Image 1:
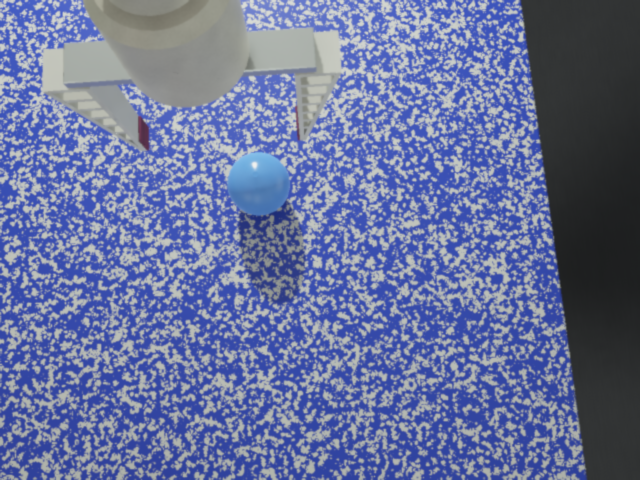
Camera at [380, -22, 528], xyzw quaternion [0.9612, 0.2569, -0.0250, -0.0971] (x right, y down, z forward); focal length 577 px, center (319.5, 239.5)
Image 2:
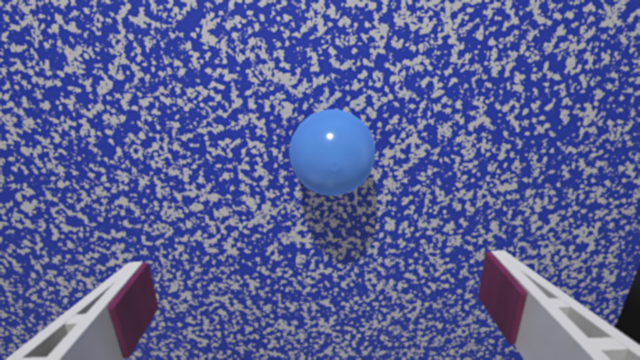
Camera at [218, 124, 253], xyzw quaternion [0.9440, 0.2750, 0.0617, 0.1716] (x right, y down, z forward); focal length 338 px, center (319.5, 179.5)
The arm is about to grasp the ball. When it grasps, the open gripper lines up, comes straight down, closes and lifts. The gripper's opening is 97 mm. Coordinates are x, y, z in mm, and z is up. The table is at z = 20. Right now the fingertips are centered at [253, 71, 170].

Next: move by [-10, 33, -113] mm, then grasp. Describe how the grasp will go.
A finger catches its edge, and pushes it aside.
